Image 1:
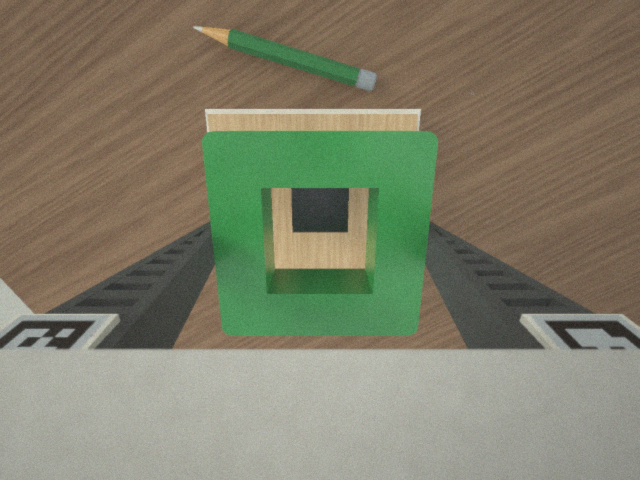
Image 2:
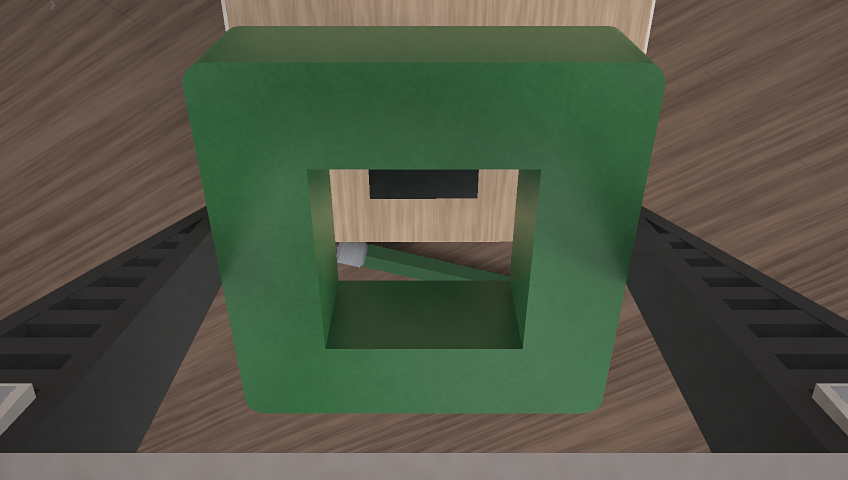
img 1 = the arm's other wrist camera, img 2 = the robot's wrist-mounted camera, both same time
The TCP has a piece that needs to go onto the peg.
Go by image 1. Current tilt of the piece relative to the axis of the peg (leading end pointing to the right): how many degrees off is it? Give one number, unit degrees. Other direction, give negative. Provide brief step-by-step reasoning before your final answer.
Leading end at [319, 225]
10 mm back along its center line: [319, 233]
If it were straight, that would be at [319, 233]
The difference has a component of 0.2 px to the right
At about 3.09 px/mm, that's 0.2 / 3.09 = 0.1 mm
Its tail end leans asin(0.1 / 10) = 1° that way, so its leading end points to the left
So: -1
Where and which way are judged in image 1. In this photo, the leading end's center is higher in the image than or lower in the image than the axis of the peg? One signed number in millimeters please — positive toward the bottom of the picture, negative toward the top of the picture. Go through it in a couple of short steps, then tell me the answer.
Leading end at [319, 225], peg at [320, 205]
Gap along the axis ≈ 27.6 mm
Pushed straight on, it lands at [320, 207]
Its miss has a component of 2.4 px toward the bottom of the picture
Scale that way ≈ 2.28 px/mm
Offset = 2.4 / 2.28 = 1.1 mm
So: 1.1
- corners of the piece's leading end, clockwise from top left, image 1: [221, 130], [418, 130], [402, 305], [237, 305]
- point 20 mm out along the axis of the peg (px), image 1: [319, 216]
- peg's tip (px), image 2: [423, 149]
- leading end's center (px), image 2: [424, 205]
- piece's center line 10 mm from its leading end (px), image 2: [424, 233]
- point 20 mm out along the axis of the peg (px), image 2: [424, 191]
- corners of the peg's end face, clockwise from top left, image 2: [364, 94], [482, 94], [477, 198], [369, 198]
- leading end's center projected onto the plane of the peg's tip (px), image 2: [423, 144]
